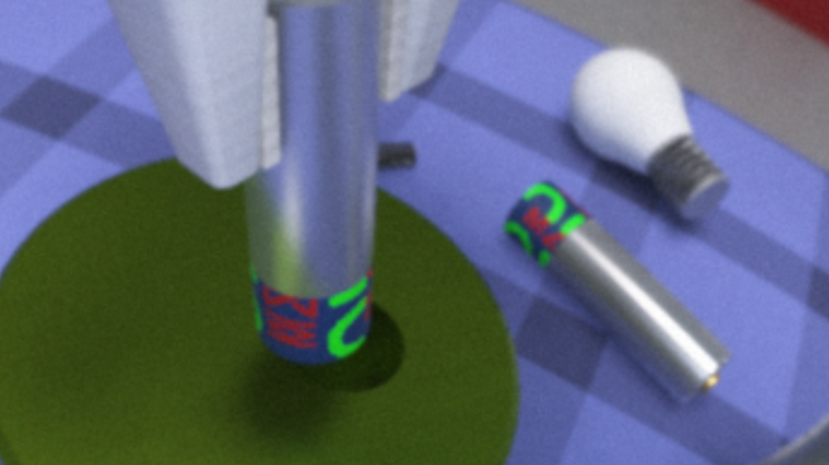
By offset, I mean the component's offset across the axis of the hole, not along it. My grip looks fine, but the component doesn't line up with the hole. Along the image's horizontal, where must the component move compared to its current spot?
To the right of it.
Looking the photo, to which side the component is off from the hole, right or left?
Left
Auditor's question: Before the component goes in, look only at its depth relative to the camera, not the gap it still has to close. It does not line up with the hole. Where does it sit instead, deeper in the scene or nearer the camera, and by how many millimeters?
Nearer the camera, 4.2 mm
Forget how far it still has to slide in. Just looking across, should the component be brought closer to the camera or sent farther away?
farther away
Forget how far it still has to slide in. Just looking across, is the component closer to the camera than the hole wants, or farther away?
closer
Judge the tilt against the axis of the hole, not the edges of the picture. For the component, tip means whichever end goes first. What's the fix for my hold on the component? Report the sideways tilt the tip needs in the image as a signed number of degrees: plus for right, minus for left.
-10°
